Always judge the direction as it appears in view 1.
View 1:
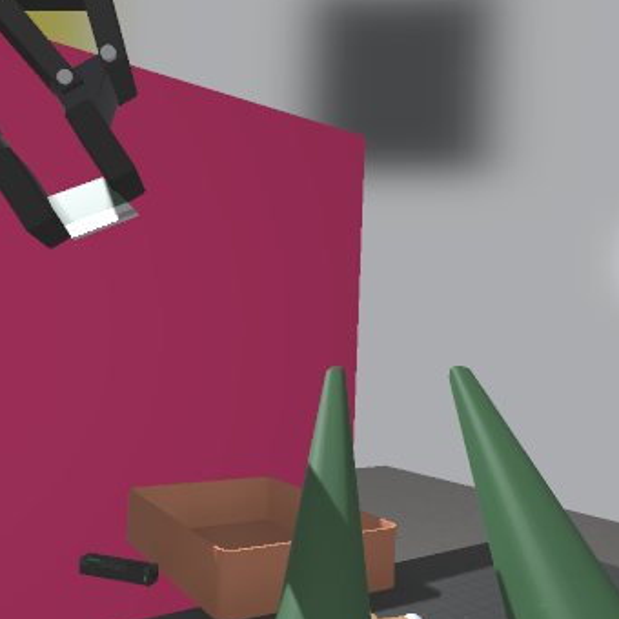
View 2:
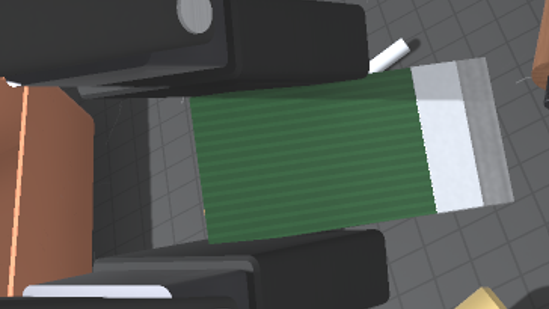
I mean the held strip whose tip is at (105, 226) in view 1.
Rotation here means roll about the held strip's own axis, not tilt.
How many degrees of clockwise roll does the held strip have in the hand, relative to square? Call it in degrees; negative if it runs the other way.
+12

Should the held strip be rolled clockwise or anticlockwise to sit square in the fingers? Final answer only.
anticlockwise
